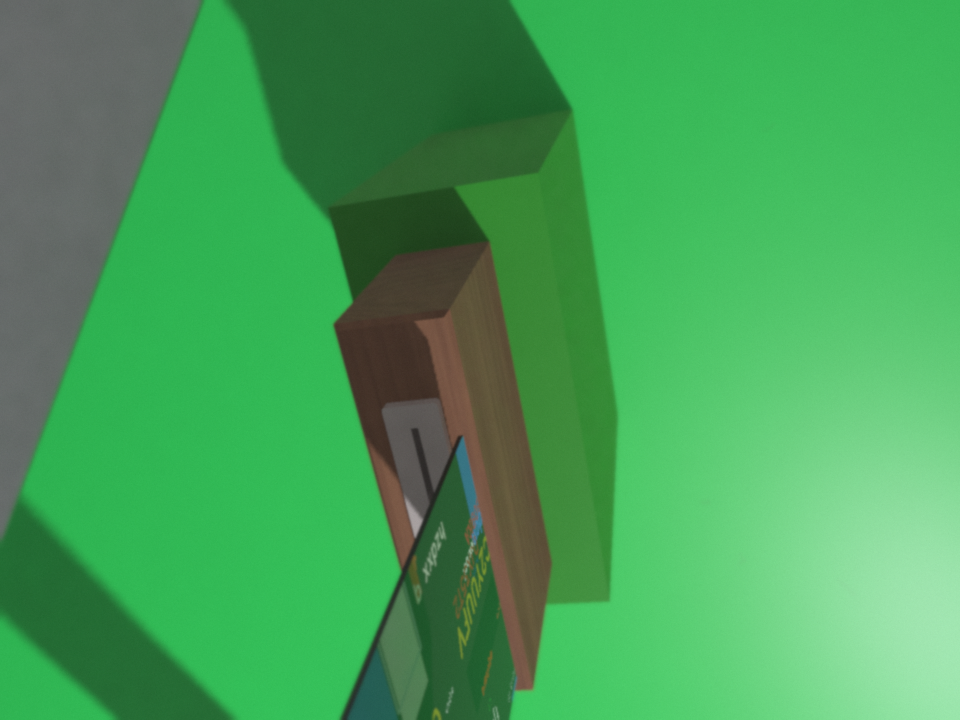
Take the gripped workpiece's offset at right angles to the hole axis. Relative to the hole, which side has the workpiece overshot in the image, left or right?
Right

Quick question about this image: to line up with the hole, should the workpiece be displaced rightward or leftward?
It should be displaced leftward.

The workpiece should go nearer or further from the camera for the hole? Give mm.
Further, 7.4 mm.

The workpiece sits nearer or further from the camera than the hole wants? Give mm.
Nearer, 7.4 mm.
